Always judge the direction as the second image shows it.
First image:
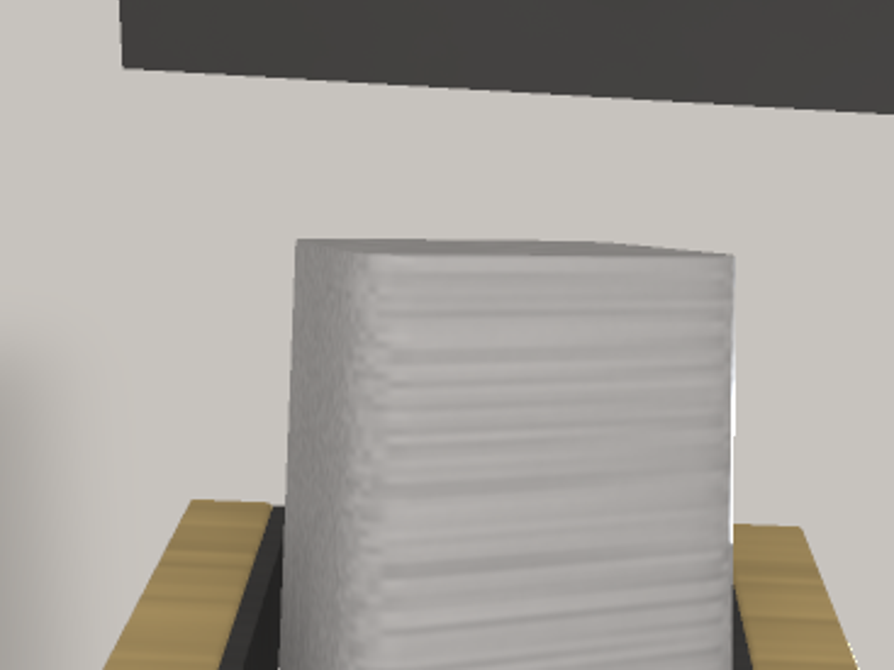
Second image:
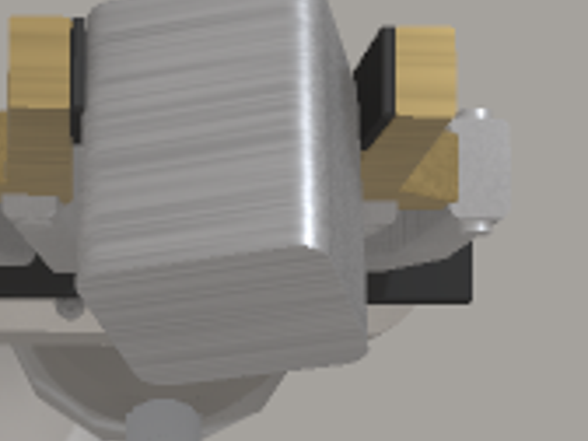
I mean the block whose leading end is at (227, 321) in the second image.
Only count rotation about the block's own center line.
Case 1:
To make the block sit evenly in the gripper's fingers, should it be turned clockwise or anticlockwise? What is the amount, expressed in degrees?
19° clockwise
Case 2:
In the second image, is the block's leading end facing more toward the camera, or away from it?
toward
